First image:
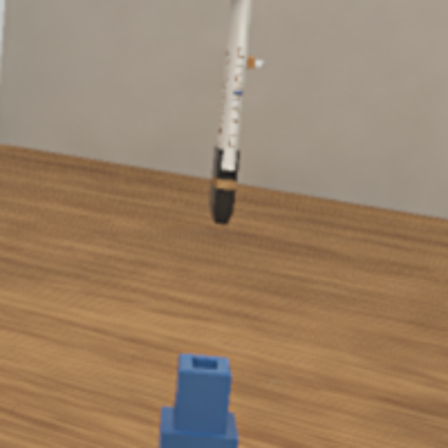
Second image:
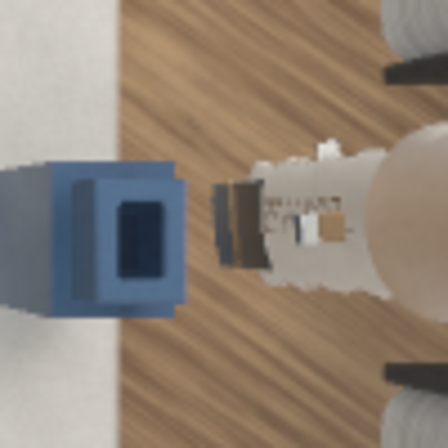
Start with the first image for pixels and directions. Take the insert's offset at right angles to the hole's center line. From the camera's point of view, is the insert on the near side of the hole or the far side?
The near side.
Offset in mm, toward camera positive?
1.6 mm
